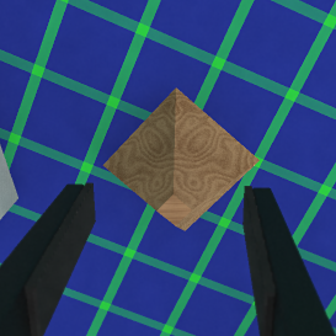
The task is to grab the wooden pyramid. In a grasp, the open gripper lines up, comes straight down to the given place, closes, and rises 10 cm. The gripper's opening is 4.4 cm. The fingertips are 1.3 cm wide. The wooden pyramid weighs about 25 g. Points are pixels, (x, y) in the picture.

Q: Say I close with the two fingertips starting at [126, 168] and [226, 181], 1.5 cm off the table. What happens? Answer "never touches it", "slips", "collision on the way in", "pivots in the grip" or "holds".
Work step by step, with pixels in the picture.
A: Way in: a finger hits the wooden pyramid at [228, 182].
Answer: collision on the way in
